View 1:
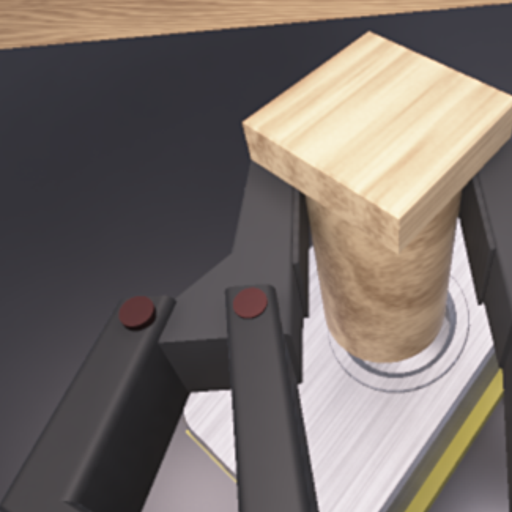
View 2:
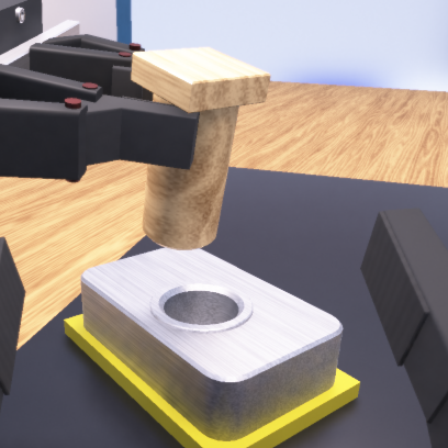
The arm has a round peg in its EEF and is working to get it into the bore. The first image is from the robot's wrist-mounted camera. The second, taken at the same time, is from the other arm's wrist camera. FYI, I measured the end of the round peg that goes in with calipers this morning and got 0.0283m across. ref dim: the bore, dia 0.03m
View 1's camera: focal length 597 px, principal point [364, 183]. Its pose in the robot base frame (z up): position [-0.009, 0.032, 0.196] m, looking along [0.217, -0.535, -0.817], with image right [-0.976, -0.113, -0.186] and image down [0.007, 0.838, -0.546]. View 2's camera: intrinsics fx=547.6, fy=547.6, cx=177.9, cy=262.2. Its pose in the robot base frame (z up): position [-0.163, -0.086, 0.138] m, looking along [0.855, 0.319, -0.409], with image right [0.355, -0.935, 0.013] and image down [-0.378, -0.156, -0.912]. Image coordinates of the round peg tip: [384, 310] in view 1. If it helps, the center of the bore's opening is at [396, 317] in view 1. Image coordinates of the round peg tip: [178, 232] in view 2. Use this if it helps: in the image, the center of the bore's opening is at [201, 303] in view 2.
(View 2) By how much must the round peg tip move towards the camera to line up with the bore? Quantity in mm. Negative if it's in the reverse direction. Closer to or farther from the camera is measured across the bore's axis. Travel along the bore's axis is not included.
1.0
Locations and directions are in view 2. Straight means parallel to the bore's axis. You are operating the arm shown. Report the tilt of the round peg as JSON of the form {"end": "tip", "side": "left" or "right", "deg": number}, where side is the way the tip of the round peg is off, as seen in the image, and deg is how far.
{"end": "tip", "side": "left", "deg": 6.0}
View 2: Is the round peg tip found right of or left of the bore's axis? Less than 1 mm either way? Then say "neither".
left
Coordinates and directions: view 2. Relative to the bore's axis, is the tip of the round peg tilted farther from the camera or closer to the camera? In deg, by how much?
farther, 10.4°
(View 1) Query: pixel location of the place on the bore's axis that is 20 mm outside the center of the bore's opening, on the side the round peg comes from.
[385, 289]
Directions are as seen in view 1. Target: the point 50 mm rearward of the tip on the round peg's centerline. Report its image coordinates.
[382, 164]
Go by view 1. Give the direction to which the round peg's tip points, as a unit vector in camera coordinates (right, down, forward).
[0.03, 0.67, 0.74]
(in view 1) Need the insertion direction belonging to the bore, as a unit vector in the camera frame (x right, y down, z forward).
[0.19, 0.55, 0.82]
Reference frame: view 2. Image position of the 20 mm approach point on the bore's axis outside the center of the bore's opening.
[202, 256]
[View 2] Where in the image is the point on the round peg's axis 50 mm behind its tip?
[196, 102]
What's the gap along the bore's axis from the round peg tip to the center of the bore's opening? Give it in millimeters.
29.3 mm
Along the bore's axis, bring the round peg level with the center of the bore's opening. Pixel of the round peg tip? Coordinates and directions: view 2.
[177, 301]
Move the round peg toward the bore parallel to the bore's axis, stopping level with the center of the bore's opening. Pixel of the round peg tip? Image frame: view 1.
[401, 350]
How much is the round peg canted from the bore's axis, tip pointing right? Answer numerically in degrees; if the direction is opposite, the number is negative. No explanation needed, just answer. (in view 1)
-11.0
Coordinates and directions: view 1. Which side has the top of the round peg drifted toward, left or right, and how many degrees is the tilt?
Right, 11.0°
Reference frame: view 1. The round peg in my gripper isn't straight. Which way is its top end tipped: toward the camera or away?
Away from the camera.
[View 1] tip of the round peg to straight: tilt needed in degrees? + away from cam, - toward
+4.8°
